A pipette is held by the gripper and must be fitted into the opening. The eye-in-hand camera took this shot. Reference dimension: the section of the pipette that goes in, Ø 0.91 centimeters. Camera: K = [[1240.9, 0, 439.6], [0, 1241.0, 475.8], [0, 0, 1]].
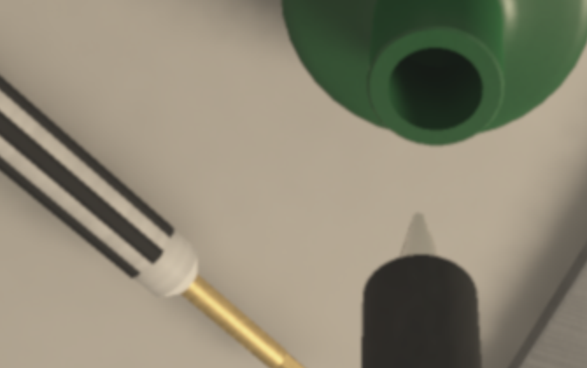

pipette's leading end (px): (418,217)
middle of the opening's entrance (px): (435,90)
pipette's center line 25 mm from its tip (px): (420,335)
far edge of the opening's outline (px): (433,130)
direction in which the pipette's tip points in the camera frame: [-0.02, -0.77, 0.64]
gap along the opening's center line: 11.2 mm
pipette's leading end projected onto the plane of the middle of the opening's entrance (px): (420,171)
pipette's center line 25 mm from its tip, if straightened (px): (413,336)
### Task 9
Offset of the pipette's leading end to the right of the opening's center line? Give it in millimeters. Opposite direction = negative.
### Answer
-1.8
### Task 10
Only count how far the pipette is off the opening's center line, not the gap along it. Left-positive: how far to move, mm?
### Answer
-1.8 mm
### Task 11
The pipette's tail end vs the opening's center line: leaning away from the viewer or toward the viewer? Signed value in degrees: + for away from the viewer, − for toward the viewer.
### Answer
-0.6
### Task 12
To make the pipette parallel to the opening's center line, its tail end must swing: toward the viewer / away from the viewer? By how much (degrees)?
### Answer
away, 0.6 degrees
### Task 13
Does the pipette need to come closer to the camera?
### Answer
Yes.
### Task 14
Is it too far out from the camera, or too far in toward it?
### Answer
Too far out from the camera, 14.3 mm.
